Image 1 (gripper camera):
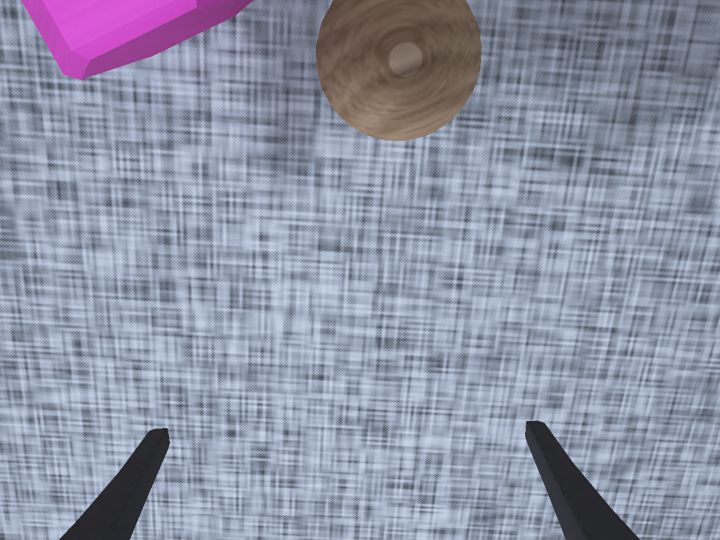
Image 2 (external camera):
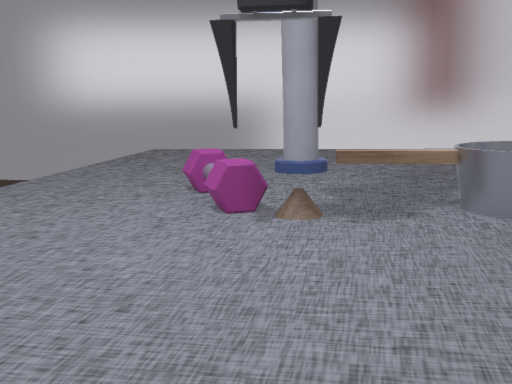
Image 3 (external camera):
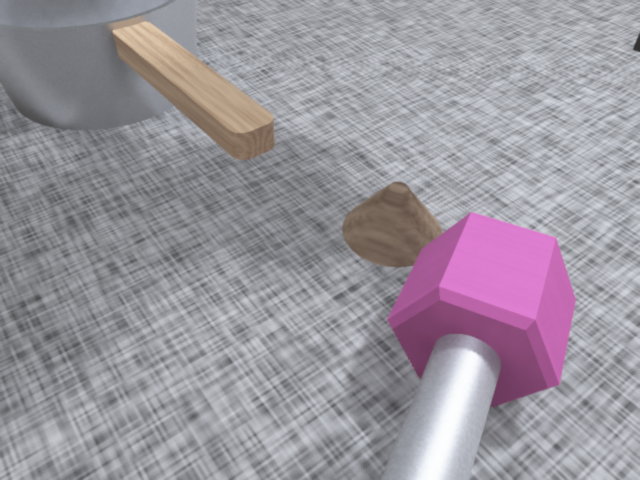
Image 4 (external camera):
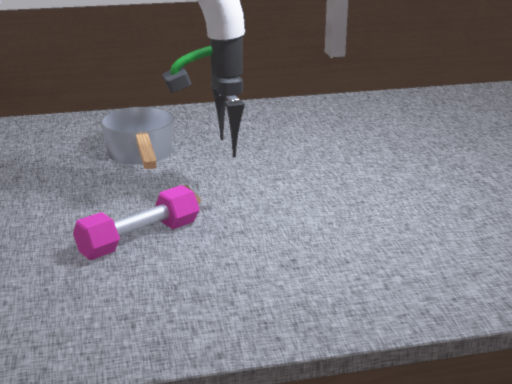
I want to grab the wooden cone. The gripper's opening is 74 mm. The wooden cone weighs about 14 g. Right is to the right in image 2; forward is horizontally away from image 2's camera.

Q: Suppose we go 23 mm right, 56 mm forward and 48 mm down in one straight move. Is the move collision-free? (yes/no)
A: yes
